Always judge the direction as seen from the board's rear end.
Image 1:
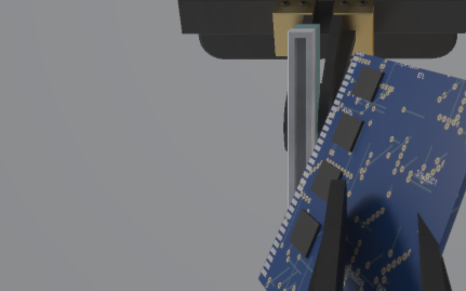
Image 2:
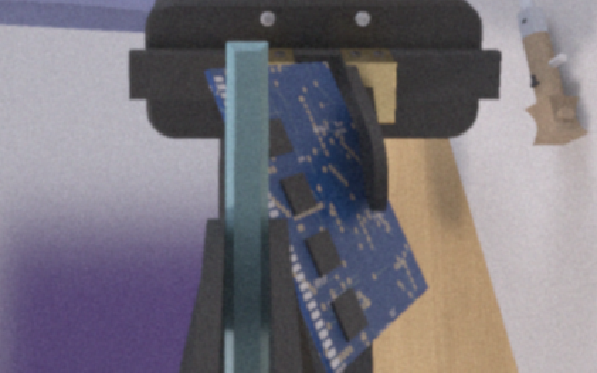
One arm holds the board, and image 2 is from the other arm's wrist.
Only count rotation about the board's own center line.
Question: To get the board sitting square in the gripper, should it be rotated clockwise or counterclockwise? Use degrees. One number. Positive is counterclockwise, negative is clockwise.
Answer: +26.2
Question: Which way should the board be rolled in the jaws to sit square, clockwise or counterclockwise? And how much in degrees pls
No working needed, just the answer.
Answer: 26.2 degrees counterclockwise
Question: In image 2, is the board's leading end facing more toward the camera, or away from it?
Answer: Toward
